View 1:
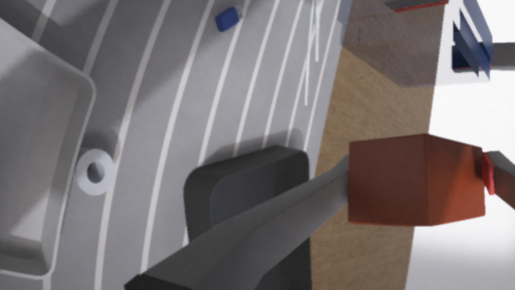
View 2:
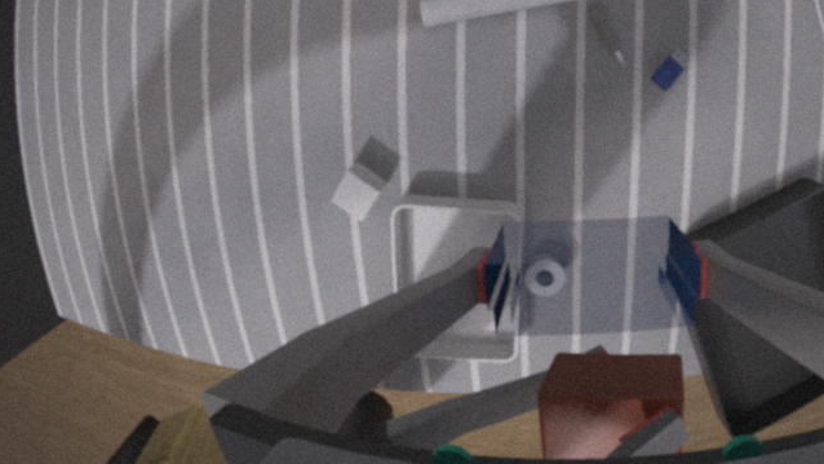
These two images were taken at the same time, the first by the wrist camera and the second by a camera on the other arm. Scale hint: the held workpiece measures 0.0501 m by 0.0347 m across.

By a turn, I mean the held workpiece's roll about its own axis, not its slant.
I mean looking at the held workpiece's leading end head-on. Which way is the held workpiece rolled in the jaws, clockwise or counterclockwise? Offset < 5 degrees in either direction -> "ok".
clockwise
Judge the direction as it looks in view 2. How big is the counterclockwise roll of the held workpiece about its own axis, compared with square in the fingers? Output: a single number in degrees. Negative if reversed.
-30
